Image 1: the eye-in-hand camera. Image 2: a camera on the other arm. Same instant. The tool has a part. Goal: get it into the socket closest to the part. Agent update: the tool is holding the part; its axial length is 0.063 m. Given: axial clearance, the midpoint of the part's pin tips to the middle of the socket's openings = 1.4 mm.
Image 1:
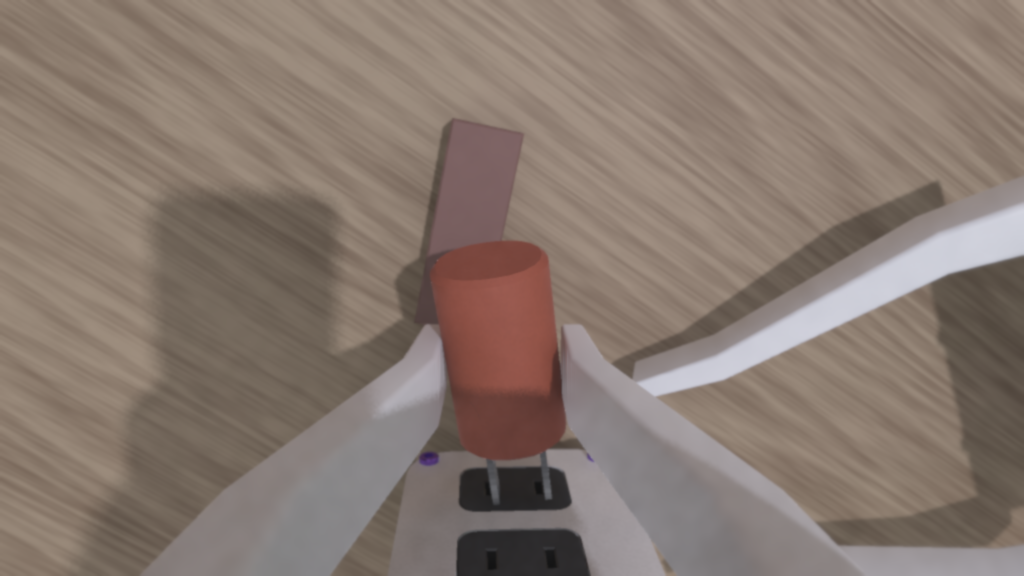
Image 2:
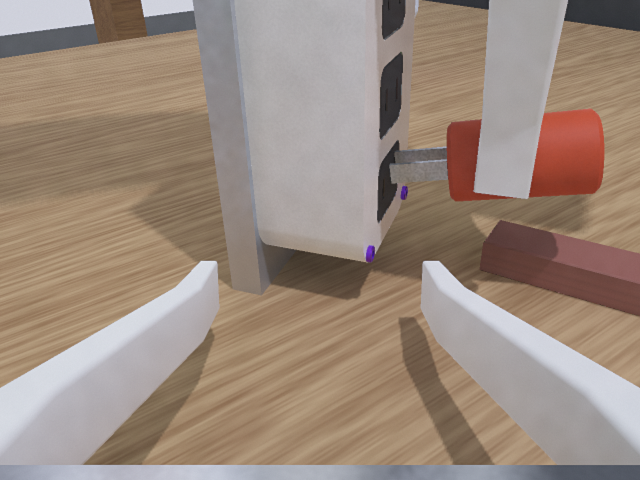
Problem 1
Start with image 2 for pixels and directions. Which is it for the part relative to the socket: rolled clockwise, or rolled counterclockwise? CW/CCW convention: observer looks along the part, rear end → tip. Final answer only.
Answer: clockwise
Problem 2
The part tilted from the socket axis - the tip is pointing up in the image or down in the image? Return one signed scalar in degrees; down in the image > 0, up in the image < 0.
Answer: 11
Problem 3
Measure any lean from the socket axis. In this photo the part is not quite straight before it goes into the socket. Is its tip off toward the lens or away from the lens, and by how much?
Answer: Toward the lens, 3°
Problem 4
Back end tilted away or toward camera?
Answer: away
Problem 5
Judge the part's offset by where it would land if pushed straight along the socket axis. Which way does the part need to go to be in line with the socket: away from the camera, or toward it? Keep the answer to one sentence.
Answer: It needs to go away from the camera.
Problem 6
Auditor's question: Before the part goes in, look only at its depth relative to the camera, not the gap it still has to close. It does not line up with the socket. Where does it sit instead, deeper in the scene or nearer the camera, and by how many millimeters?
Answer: Nearer the camera, 4 mm
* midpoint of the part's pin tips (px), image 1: (522, 494)
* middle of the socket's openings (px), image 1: (513, 487)
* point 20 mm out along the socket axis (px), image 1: (514, 414)
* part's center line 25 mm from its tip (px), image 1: (509, 408)
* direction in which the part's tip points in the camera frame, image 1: [0.13, 0.91, 0.40]
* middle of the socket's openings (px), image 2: (388, 180)
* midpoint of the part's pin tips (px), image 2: (392, 166)
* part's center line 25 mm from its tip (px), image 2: (469, 160)
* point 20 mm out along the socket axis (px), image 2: (447, 188)
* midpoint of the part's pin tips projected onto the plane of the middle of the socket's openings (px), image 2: (387, 166)
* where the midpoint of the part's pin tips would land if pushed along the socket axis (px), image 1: (522, 499)
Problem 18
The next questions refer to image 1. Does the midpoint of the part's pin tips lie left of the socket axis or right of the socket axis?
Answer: right
